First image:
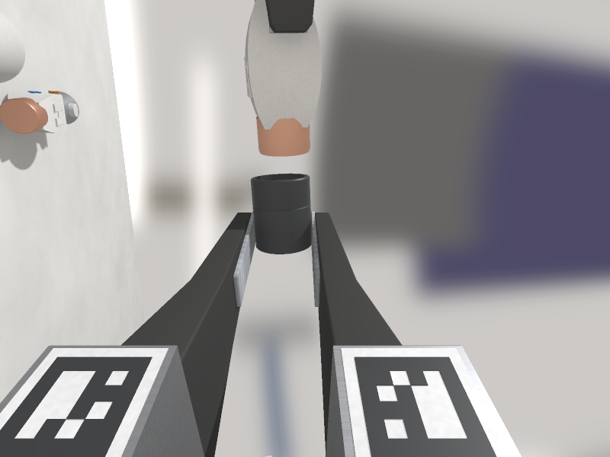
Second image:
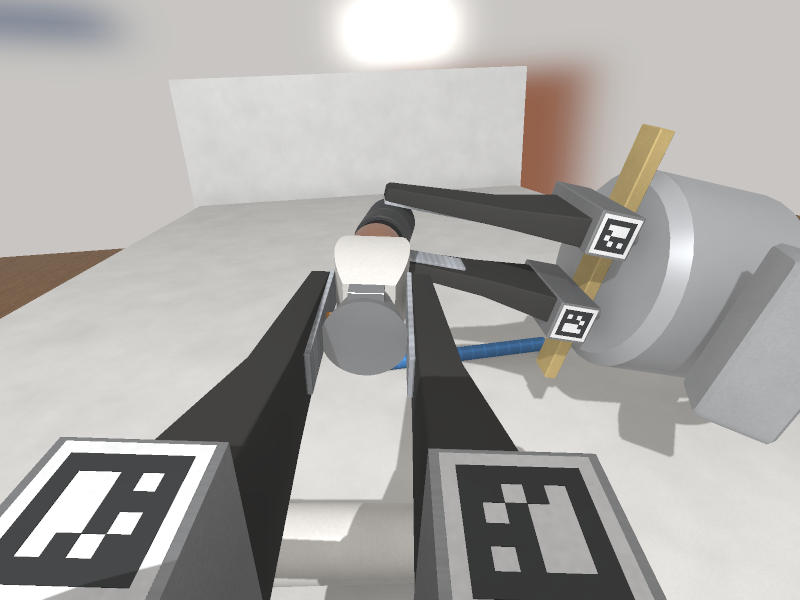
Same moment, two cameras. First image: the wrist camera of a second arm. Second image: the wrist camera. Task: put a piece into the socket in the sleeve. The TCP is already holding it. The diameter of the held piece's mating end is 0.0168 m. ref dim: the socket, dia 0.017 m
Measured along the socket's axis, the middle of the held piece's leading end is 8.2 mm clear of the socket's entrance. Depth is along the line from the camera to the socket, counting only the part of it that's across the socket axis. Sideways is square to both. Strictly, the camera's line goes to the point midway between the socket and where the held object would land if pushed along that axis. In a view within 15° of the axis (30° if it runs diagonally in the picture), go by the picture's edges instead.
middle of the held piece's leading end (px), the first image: (284, 151)
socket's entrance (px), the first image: (280, 176)
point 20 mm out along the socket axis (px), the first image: (276, 113)
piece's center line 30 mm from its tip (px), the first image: (279, 48)
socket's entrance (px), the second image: (380, 242)
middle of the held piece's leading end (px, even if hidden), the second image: (376, 245)
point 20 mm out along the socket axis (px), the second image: (369, 265)
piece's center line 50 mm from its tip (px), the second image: (366, 325)
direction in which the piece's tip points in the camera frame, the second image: [0.01, -0.49, 0.87]
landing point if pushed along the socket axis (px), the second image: (380, 237)
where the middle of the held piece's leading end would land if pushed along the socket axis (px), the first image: (286, 176)

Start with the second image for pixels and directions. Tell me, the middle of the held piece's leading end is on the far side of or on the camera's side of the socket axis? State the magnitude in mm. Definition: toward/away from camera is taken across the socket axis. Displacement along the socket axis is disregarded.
camera's side, 2 mm

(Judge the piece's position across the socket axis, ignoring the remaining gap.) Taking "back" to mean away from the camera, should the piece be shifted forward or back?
back

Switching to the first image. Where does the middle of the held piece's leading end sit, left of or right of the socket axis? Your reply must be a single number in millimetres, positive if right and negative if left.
2

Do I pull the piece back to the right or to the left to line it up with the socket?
left
